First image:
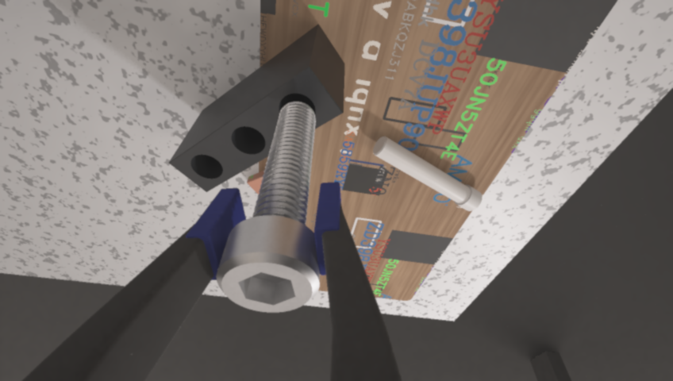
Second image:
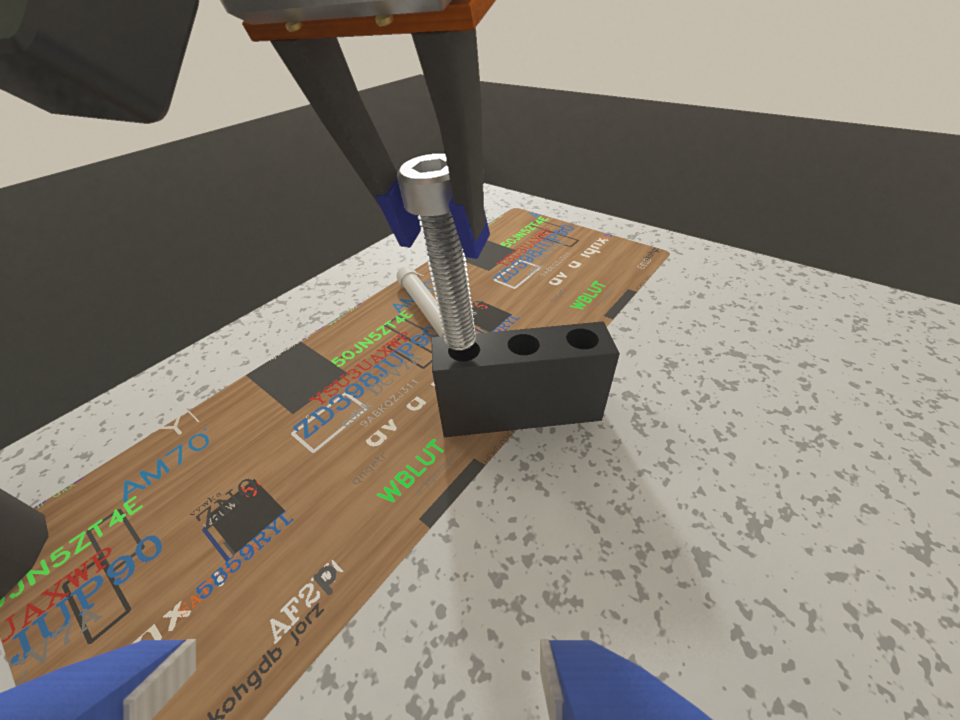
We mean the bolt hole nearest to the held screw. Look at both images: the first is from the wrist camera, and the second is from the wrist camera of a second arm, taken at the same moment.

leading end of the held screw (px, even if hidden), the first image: (297,117)
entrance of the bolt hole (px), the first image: (297,110)
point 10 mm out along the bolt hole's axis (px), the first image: (295,119)
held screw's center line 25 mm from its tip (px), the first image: (293,142)
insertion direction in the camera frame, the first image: [0.03, -0.69, 0.72]
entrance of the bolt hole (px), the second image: (464,350)
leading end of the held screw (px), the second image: (460,339)
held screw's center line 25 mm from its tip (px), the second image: (455,308)
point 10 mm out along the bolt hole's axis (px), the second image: (463,338)
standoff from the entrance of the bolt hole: 8.8 mm
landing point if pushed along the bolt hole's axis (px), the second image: (461,350)
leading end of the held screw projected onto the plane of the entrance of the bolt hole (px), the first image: (299,109)

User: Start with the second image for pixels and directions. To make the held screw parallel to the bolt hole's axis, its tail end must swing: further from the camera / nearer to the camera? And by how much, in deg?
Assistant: 1° further

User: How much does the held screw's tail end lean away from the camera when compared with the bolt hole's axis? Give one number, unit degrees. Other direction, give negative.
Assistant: -1

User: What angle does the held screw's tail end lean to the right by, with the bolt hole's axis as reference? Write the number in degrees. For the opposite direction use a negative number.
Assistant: -3

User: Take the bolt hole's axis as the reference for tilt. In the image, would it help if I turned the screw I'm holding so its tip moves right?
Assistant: No

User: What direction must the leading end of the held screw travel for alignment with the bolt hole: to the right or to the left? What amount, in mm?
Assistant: 1.6 mm right

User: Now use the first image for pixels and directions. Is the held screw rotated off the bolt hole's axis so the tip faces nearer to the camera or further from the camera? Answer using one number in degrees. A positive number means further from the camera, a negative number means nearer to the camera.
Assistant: +3

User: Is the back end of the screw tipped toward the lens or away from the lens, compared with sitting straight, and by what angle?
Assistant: Toward the lens, 3°

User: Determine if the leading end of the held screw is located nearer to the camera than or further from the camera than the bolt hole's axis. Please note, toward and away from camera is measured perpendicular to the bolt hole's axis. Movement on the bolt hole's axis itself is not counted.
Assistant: nearer
